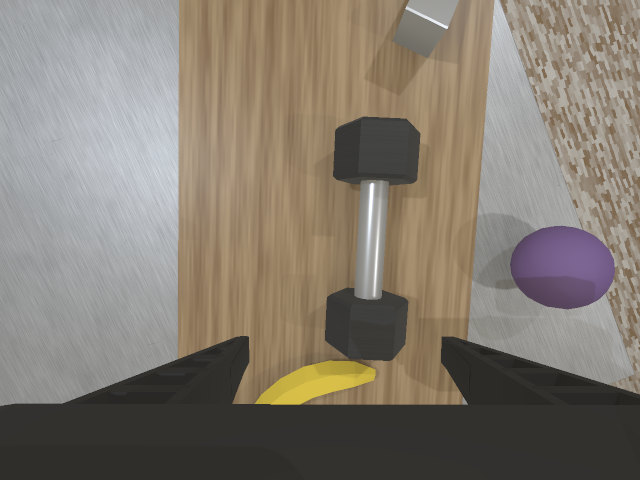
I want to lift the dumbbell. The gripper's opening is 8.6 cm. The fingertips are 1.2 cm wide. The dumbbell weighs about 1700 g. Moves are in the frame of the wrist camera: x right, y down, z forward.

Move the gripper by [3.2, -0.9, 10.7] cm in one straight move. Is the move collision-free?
Yes.
